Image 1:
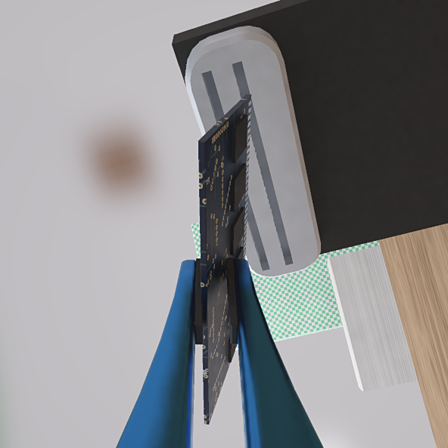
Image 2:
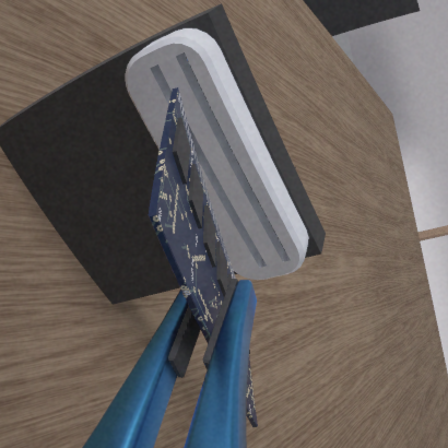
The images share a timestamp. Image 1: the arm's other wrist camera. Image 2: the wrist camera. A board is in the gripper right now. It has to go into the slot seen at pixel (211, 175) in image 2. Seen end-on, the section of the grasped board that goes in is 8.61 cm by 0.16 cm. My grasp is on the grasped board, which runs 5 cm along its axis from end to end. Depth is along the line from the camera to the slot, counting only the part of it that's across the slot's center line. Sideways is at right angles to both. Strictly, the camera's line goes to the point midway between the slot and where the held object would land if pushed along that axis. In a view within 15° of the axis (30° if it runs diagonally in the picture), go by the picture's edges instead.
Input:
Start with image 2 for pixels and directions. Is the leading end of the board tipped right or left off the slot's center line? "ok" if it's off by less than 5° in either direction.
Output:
Left
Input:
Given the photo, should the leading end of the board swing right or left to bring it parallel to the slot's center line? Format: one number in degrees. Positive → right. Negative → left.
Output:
16.8
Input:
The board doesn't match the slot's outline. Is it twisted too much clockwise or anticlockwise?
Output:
clockwise
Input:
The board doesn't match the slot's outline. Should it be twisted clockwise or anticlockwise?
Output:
anticlockwise
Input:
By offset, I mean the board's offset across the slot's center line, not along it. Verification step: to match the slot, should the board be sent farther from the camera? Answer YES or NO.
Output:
YES
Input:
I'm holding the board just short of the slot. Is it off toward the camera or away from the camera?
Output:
It's off toward the camera.
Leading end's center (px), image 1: (244,226)
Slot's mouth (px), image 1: (266,178)
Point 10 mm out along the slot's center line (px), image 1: (269,191)
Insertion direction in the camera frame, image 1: [-0.04, -0.62, 0.78]
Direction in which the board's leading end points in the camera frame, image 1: [0.23, -0.51, 0.83]
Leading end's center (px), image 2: (211,214)
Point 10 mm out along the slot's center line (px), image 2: (202,190)
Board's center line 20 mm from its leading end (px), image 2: (211,261)
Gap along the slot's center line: 28.3 mm
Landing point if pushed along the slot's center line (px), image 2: (236,166)
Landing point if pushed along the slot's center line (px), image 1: (239,185)
